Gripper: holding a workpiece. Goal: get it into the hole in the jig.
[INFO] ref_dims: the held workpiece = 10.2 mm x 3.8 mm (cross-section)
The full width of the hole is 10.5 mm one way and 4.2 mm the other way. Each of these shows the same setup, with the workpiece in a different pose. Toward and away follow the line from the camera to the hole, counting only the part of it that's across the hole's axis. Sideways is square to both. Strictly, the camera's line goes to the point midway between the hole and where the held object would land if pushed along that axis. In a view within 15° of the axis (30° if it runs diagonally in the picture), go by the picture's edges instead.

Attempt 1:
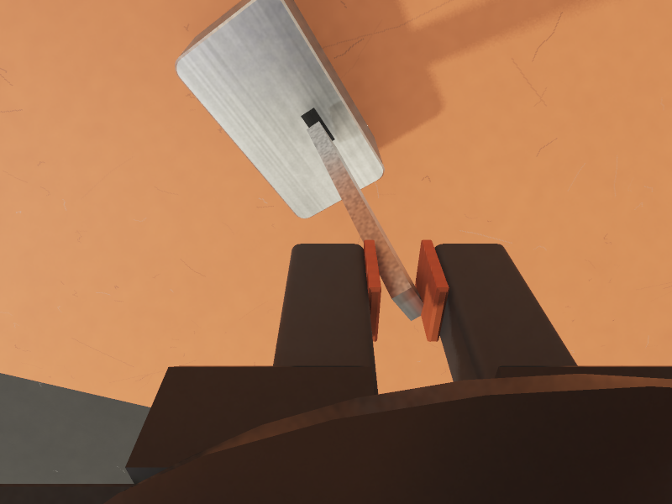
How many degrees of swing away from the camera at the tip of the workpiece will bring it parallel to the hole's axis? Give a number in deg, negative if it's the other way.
7
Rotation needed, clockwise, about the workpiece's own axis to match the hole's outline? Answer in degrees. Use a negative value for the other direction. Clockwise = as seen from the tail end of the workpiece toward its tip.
-2
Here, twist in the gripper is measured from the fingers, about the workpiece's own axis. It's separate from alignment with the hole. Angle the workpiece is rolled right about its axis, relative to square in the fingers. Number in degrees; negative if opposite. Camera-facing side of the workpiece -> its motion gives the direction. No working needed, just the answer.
-29
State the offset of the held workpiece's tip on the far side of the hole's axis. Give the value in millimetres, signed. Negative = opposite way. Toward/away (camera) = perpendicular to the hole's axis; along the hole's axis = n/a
1.3
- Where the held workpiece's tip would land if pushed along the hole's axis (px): [321, 132]

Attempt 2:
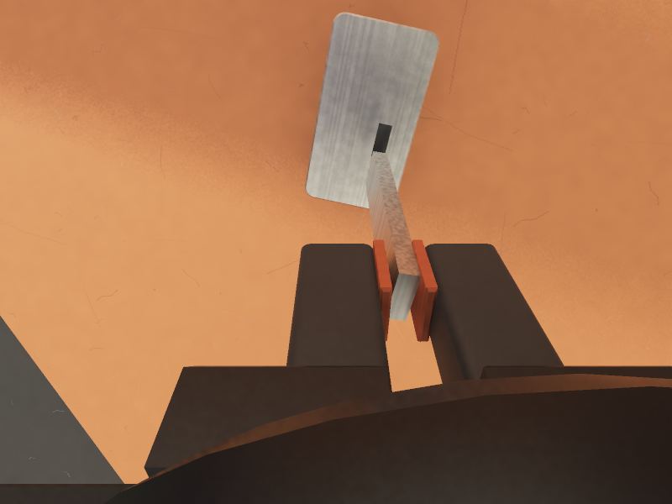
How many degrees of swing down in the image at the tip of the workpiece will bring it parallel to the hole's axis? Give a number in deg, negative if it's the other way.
7
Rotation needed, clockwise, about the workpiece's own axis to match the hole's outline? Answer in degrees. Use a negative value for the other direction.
2
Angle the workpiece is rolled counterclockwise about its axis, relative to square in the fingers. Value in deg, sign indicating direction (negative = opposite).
-9
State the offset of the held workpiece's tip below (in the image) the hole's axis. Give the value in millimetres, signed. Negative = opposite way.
4.1
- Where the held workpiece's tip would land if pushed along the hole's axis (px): [374, 153]

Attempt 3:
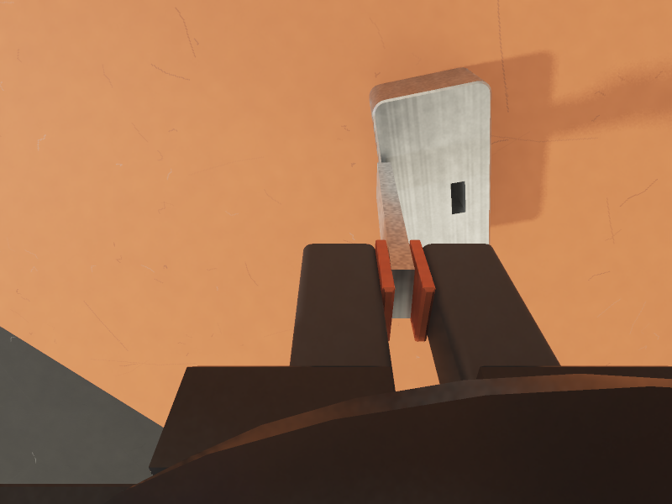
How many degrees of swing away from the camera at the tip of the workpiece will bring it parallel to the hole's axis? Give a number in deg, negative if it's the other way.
-4
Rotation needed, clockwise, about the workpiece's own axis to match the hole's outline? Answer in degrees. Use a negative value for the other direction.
-10
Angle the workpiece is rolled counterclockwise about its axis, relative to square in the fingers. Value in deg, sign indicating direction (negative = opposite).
1
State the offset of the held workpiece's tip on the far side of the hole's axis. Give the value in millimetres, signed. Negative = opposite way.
-16.0
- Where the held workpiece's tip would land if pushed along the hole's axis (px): [382, 176]

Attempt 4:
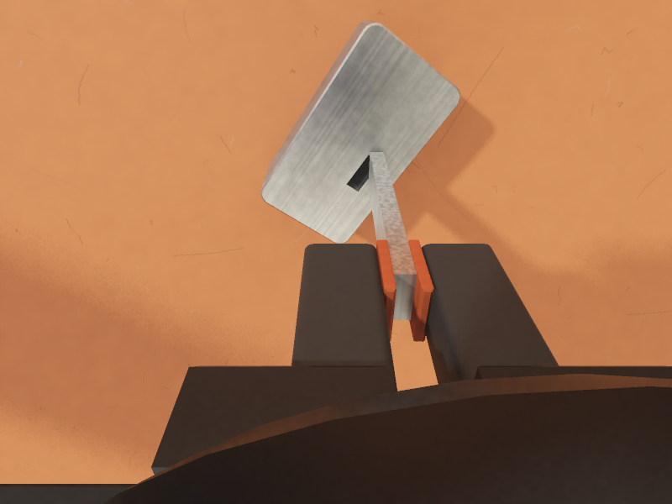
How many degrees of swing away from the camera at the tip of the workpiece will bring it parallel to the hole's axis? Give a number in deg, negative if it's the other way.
2
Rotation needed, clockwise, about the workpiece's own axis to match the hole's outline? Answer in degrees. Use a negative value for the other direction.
35
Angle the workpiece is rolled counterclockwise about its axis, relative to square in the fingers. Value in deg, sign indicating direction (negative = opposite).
0
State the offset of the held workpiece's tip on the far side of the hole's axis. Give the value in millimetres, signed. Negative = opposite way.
-0.3
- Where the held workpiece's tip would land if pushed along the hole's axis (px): [375, 168]

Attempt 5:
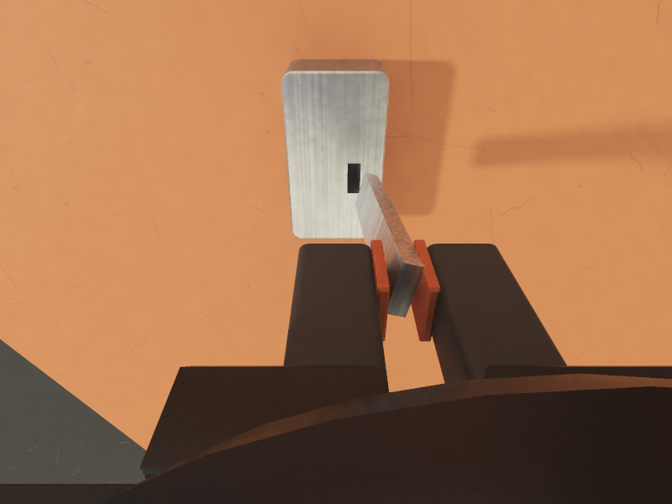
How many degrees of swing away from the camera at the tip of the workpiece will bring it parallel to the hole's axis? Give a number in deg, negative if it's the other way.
-8
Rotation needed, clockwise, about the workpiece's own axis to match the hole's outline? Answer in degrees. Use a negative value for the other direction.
-15
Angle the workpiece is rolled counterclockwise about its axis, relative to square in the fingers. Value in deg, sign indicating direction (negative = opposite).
-15
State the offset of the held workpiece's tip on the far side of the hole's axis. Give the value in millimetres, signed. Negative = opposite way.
-2.6
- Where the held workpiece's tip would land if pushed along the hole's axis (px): [363, 169]
